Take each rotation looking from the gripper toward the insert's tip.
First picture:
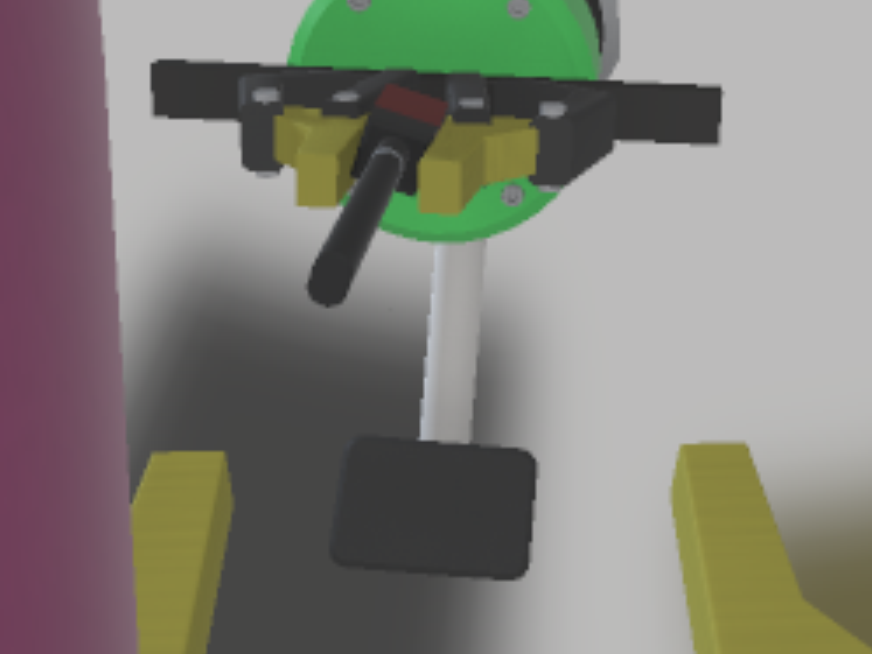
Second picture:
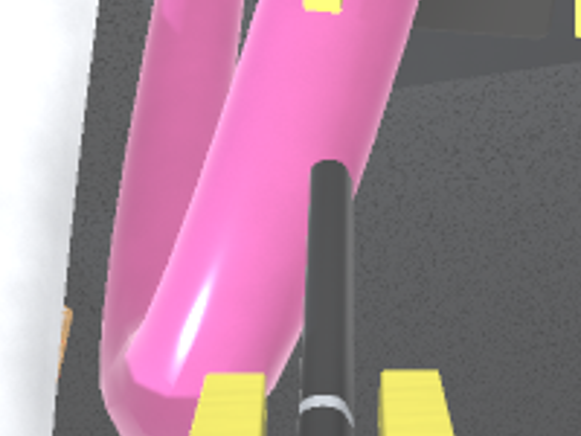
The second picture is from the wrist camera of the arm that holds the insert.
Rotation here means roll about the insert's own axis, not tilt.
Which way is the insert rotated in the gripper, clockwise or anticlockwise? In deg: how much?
17° anticlockwise

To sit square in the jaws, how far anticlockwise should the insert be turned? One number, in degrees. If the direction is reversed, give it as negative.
-17

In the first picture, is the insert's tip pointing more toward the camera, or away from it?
Toward
